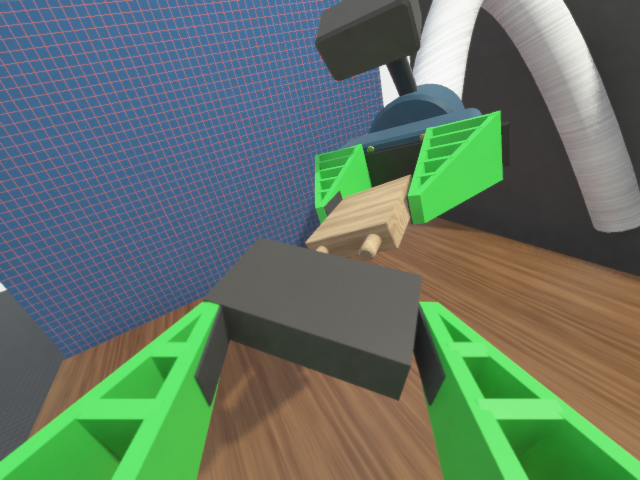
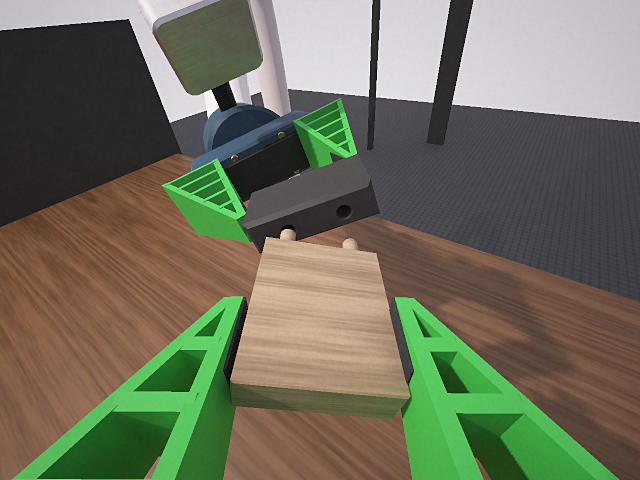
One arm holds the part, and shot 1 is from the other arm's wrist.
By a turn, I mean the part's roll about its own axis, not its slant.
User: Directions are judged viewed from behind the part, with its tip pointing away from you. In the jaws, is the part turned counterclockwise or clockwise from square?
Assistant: Clockwise
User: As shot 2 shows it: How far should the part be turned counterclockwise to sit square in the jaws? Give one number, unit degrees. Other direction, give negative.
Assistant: 10.3
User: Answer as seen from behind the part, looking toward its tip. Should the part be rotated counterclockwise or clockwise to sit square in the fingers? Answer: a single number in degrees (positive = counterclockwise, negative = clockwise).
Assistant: 10.3
